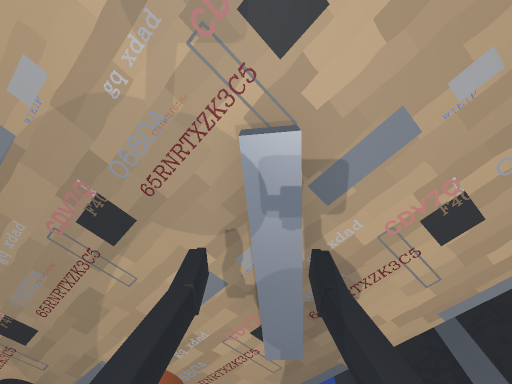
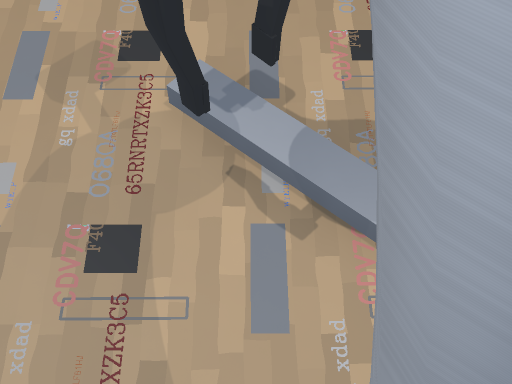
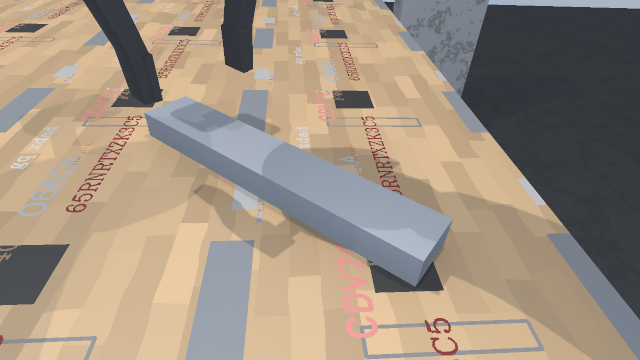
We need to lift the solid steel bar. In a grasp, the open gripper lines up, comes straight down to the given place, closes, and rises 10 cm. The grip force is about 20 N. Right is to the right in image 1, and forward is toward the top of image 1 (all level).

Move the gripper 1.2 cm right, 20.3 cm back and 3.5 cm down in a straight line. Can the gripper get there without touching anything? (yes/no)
yes
